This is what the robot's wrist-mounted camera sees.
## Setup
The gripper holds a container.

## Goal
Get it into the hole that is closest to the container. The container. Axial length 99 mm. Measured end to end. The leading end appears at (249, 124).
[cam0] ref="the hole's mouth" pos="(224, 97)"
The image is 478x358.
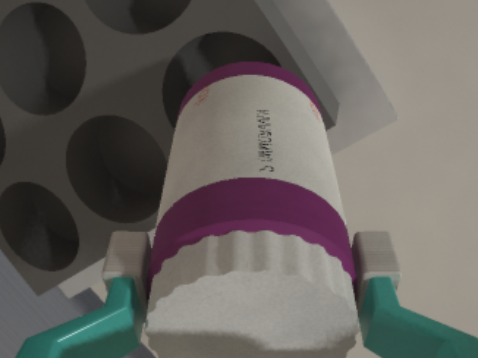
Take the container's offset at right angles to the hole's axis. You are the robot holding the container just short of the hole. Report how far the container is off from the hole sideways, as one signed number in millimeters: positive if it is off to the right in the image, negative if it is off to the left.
+15 mm
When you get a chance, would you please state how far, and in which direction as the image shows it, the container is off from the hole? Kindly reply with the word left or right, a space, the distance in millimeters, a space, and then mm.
right 15 mm
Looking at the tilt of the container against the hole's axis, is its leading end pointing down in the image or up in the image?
Up
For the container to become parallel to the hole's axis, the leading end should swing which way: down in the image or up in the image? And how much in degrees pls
Down, 16 degrees
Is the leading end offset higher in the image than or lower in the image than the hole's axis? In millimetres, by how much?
Lower, 6 mm
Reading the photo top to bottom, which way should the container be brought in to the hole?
Toward the top
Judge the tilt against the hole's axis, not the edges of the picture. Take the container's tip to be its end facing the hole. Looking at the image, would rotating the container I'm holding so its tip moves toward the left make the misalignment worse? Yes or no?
Yes
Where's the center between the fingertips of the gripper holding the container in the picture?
(251, 258)
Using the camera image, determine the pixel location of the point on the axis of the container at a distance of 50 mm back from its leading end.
(250, 208)
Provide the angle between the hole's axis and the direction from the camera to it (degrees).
20 degrees
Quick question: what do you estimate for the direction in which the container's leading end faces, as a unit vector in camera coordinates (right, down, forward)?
[0.00, -0.67, 0.75]
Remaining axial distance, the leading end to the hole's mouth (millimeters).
19 mm
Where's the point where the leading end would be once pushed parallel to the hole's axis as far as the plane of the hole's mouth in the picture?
(259, 112)
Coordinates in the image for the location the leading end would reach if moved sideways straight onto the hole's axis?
(212, 108)
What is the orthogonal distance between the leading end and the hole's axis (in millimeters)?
16 mm
